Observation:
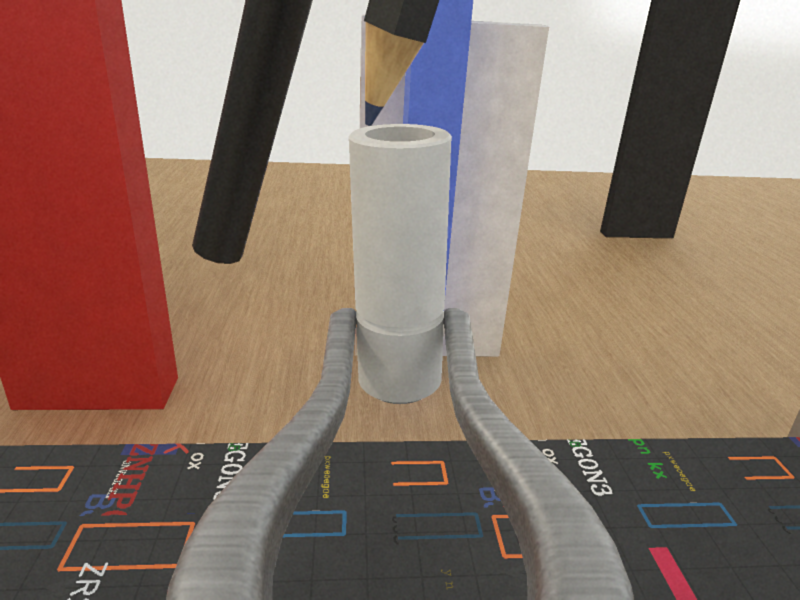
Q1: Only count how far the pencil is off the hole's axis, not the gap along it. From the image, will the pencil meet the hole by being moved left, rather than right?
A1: No

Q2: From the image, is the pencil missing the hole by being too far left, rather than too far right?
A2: Yes

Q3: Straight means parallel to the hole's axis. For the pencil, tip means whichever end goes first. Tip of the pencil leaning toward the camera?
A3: No

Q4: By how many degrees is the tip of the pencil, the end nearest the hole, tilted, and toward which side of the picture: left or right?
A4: 18° to the left

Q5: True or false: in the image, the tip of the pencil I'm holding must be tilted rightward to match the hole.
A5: True
